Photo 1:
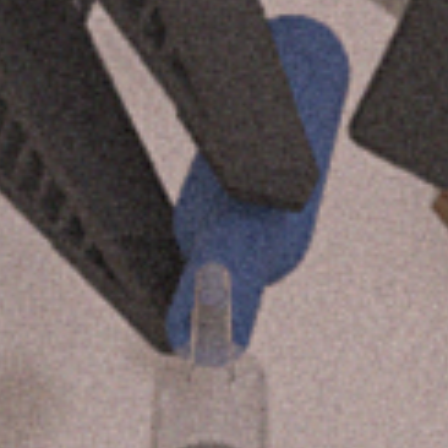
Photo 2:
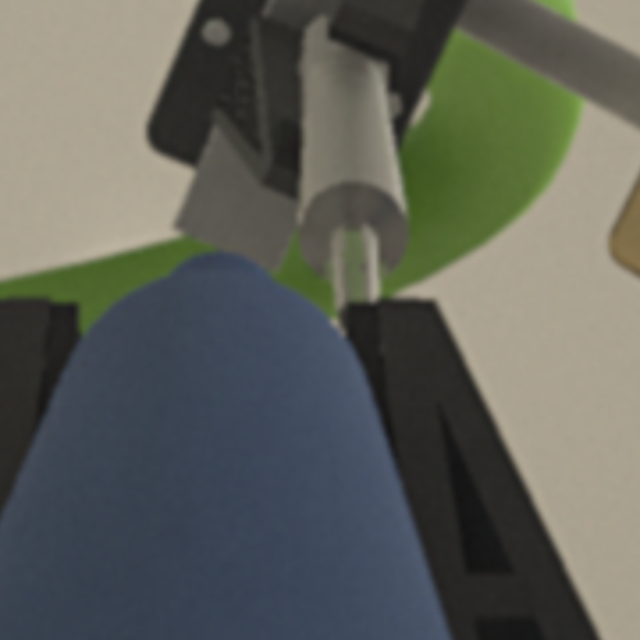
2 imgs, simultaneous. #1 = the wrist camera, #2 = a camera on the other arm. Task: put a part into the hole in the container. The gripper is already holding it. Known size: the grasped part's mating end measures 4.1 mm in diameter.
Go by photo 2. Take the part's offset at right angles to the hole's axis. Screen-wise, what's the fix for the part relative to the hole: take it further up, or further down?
Take it further up on the screen.
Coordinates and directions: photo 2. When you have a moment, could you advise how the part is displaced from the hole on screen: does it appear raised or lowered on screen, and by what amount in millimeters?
Lowered, 2.5 mm
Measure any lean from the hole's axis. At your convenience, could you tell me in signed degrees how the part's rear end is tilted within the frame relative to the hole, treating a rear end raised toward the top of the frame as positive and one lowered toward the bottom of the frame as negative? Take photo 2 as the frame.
+7°
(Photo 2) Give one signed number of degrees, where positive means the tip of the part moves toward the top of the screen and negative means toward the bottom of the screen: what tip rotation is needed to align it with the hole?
7
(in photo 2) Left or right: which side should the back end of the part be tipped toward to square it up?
Left
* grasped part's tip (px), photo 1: (212, 278)
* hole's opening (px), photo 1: (209, 328)
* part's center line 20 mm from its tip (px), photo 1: (211, 367)
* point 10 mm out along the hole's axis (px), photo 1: (195, 368)
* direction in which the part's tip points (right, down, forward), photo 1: [0.02, -0.58, 0.81]
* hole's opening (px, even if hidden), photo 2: (218, 316)
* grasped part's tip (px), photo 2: (358, 318)
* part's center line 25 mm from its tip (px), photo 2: (353, 234)
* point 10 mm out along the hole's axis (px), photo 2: (220, 290)
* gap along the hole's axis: 11.9 mm
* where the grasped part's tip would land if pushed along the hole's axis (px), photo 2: (369, 350)
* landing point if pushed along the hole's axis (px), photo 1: (228, 232)
